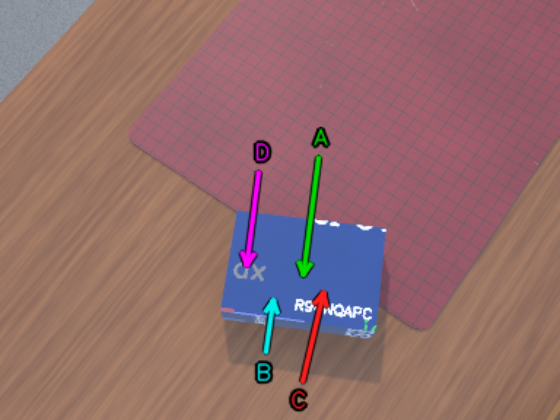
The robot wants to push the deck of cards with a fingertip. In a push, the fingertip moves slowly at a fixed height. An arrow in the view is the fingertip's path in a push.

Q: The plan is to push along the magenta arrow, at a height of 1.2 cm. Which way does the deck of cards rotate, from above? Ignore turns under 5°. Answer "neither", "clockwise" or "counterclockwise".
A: counterclockwise
